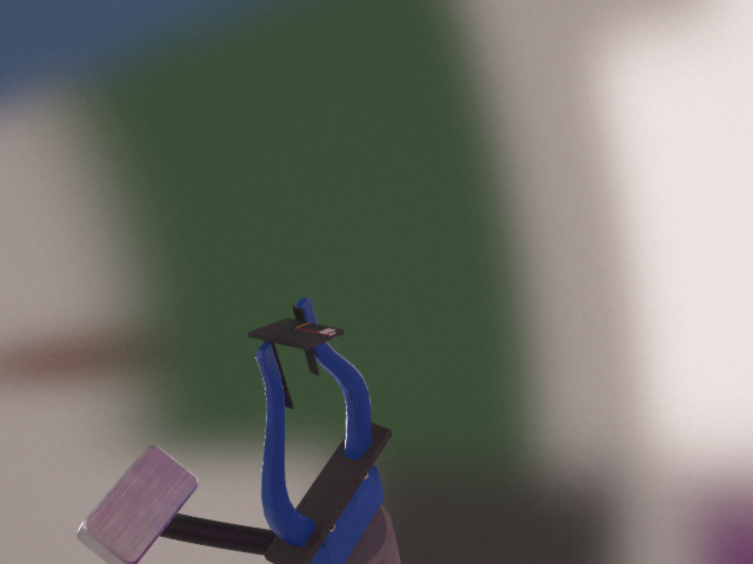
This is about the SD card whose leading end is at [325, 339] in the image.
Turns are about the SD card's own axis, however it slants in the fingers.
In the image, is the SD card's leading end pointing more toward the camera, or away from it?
toward

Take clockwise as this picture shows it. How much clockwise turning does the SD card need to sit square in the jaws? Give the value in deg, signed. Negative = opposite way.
-26
